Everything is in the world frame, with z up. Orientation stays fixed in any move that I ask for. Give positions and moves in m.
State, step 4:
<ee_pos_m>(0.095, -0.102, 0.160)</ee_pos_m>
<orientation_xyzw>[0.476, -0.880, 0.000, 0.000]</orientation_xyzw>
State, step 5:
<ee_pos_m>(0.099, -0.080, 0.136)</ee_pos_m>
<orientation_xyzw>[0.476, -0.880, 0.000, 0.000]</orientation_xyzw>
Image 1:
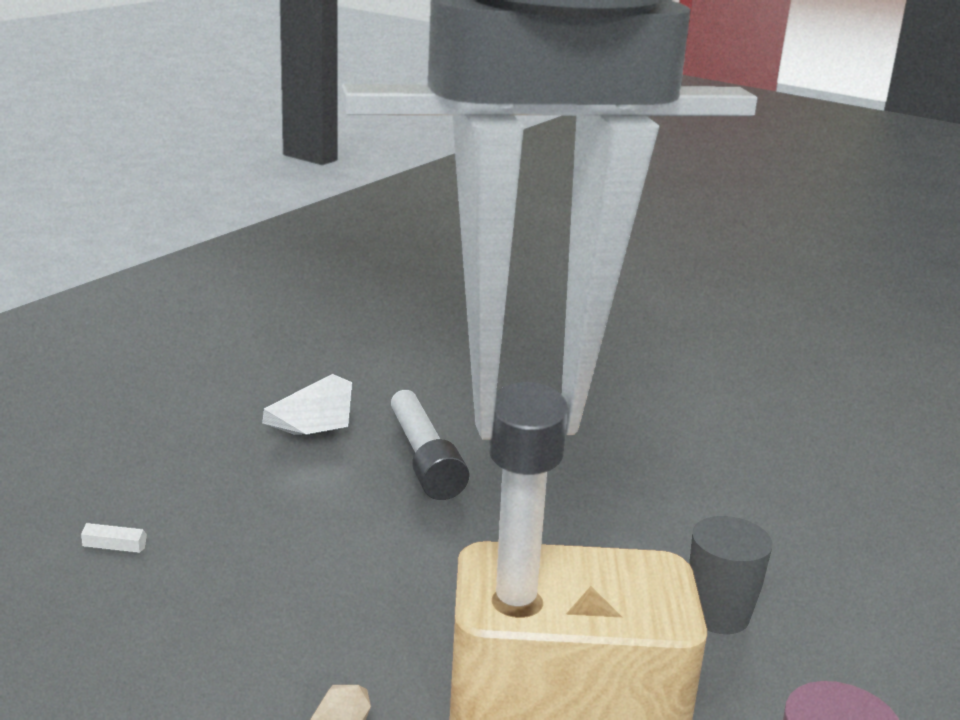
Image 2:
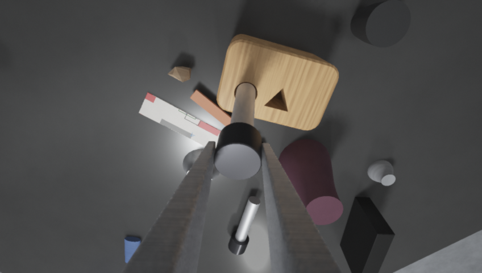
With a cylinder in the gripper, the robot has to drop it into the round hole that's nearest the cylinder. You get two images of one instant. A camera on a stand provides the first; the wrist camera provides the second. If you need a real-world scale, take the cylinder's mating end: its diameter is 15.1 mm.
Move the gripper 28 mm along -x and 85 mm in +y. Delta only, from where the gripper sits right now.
(-0.028, 0.085, 0.000)
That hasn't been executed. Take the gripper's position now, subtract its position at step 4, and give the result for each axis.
(0.004, 0.022, -0.024)
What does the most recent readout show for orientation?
[0.476, -0.880, 0.000, 0.000]
